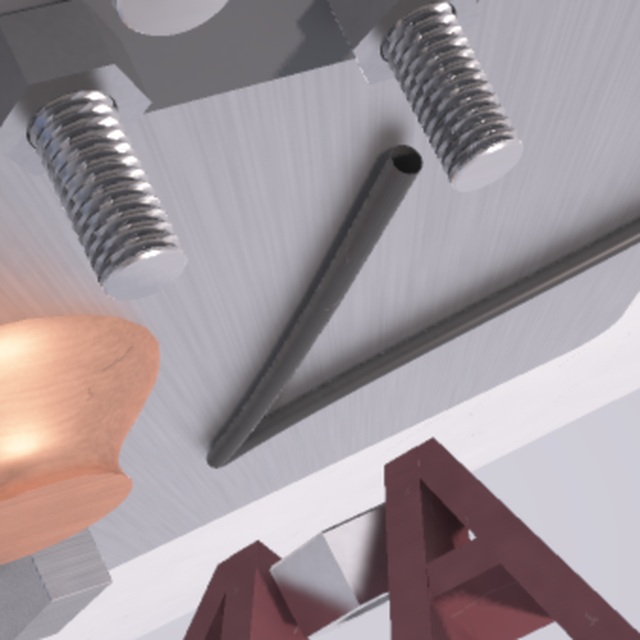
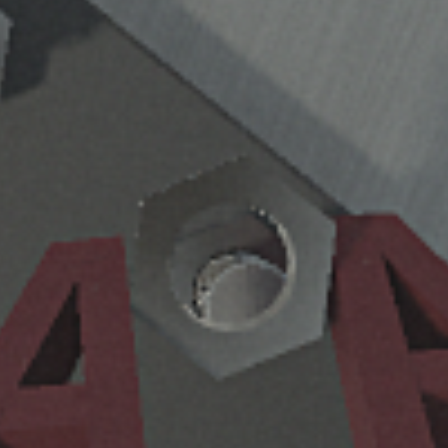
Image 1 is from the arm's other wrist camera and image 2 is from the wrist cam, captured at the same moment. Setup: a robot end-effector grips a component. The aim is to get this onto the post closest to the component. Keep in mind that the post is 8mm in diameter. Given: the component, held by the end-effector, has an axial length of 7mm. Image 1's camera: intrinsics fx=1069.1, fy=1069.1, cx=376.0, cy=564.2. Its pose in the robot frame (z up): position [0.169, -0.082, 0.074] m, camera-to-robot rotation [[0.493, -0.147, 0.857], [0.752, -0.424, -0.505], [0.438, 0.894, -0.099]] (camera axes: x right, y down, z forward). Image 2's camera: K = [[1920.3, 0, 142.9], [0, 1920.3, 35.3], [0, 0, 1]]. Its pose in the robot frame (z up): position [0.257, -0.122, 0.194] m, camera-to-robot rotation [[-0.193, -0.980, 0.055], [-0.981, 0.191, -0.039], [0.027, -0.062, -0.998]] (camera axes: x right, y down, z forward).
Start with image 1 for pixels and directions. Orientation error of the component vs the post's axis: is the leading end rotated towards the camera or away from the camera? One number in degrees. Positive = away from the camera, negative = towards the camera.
0
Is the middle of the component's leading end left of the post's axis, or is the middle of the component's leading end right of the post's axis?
Right
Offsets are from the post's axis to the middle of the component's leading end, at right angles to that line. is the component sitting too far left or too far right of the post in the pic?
too far right
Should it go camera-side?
Yes.
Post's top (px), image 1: (146, 277)
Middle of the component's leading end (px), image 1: (344, 532)
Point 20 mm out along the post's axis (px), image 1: (246, 483)
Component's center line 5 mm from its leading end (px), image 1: (370, 583)
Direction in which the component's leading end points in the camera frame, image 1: [-0.46, -0.88, 0.09]
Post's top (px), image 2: (252, 308)
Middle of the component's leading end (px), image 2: (227, 262)
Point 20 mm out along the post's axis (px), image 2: (276, 330)
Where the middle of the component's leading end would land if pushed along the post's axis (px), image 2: (204, 244)
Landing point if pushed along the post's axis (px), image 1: (213, 264)
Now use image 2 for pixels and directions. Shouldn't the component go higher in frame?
No
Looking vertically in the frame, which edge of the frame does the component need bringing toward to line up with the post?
The bottom edge
